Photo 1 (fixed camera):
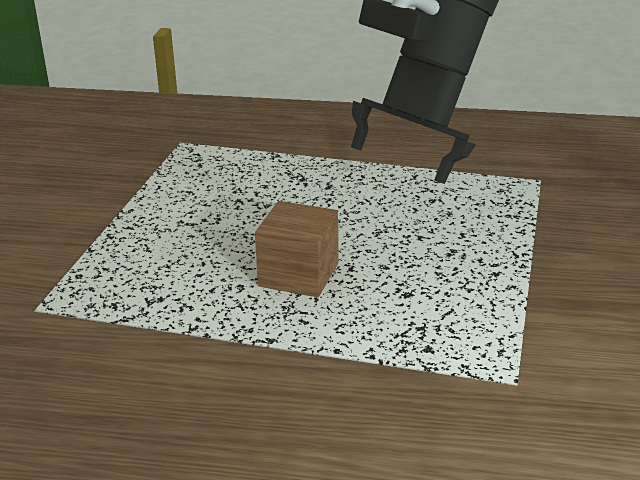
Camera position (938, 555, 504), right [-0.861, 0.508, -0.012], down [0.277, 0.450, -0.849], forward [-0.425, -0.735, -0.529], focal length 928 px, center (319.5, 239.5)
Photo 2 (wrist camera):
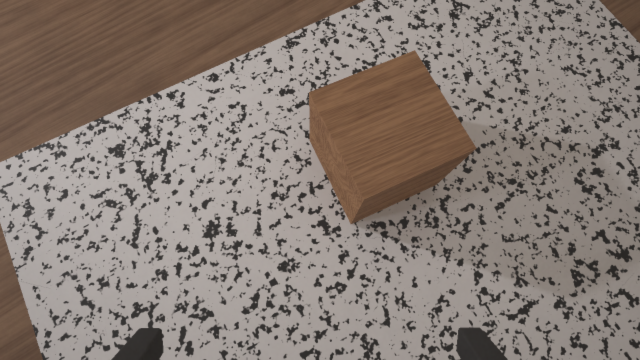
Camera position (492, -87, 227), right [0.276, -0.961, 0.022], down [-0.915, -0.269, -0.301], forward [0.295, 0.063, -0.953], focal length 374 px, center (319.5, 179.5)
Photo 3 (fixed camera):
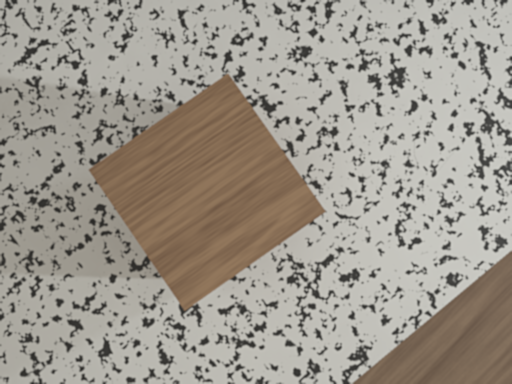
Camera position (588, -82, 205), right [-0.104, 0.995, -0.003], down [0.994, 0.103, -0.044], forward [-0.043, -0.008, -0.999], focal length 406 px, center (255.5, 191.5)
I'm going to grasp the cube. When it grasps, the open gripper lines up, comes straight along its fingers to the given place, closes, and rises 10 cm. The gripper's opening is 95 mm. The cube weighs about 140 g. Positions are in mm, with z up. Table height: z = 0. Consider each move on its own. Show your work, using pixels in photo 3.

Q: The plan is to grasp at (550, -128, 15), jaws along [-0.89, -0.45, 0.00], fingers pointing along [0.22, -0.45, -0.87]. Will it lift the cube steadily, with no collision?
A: Open fingertips: (134, 27) and (204, 213)
Their height above the table: 15 mm
Way in: a finger hits the cube at (270, 185).
Answer: No

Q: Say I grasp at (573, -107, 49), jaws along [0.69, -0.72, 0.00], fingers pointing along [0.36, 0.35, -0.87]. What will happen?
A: Open fingertips: (99, 241) and (293, 91)
Their height above the table: 49 mm
Way in: clear.
The fingers overlap it by 17 mm from their tips.
Width at the pads: 61 mm
Once gripped, the pads press on it head-on.
Weight: about 140 g
Center of mass: (215, 193)
The pads can hold that.
Answer: It's held firmly, and lifts cleanly.
